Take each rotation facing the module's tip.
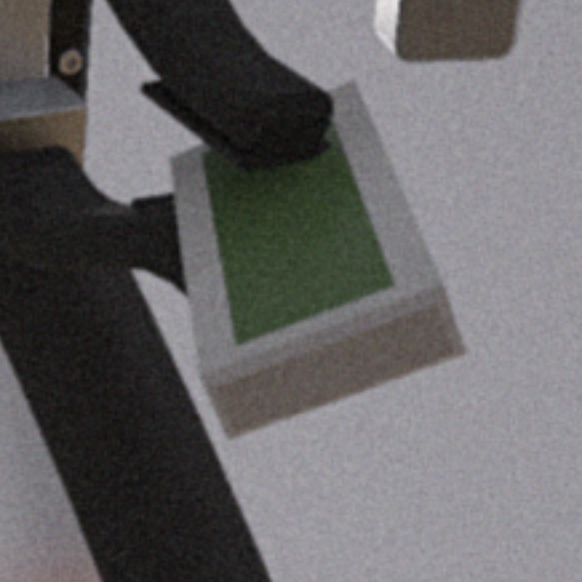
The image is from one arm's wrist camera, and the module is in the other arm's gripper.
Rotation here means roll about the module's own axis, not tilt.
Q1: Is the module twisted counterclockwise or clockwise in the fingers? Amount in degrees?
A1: 27 deg counterclockwise
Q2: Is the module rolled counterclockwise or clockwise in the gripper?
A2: counterclockwise
